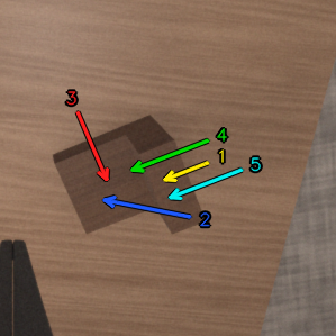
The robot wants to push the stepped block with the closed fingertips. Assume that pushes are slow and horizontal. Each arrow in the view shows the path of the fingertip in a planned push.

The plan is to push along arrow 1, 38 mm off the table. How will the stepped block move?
It slides along with almost no turn.
